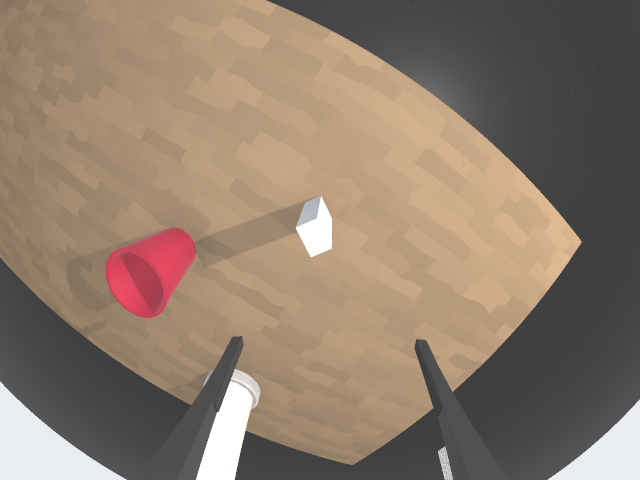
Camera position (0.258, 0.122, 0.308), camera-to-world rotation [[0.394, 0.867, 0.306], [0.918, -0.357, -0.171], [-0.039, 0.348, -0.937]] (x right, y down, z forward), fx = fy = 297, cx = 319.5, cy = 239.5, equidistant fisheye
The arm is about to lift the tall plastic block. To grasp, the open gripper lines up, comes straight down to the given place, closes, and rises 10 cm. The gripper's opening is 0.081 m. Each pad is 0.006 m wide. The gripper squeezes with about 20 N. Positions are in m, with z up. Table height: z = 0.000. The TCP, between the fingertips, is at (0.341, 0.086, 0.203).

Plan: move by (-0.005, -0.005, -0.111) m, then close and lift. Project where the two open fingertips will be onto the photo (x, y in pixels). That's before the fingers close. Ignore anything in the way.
(271, 247) and (373, 248)

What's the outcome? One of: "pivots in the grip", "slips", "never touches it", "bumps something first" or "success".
never touches it

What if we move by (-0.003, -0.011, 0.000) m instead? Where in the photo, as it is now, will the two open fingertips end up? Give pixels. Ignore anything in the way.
(222, 341) and (391, 347)

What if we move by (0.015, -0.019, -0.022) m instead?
(238, 343) and (380, 348)

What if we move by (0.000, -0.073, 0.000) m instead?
(145, 364) and (277, 383)

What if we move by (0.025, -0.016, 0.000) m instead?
(242, 381) and (395, 385)

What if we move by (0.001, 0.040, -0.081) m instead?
(325, 248) and (439, 249)

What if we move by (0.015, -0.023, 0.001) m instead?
(222, 372) and (379, 380)

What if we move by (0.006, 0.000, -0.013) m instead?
(254, 333) and (412, 335)

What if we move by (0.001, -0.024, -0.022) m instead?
(218, 326) and (364, 332)
